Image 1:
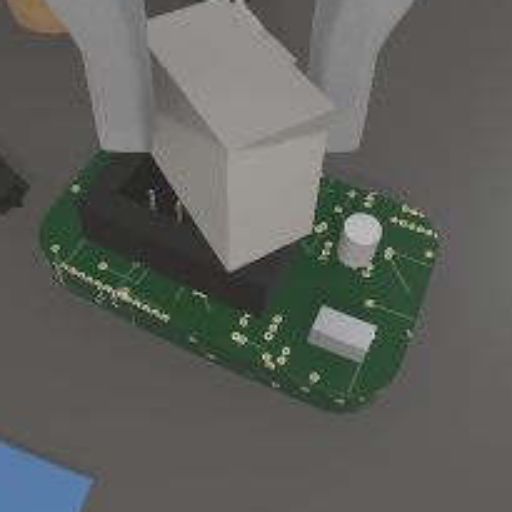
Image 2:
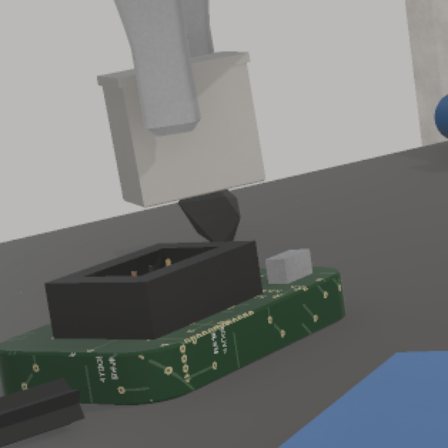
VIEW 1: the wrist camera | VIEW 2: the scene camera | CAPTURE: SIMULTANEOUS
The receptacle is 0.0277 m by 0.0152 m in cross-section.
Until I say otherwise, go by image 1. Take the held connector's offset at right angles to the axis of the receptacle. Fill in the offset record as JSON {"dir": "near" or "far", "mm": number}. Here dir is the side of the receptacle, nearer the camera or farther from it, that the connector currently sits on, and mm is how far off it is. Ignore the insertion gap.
{"dir": "near", "mm": 10.2}

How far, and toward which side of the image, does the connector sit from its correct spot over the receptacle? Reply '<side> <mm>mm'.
right 4.5mm

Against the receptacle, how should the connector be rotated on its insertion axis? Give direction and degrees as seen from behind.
Anticlockwise 35°

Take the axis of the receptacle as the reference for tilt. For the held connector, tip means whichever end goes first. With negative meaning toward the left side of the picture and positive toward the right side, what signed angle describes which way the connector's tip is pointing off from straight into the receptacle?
+2°

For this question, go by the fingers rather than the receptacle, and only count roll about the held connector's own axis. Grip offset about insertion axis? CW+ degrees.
-29°

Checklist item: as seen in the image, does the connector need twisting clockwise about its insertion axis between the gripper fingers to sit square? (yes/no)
Yes

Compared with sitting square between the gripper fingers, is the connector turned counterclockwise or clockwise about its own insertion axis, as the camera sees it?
Counterclockwise
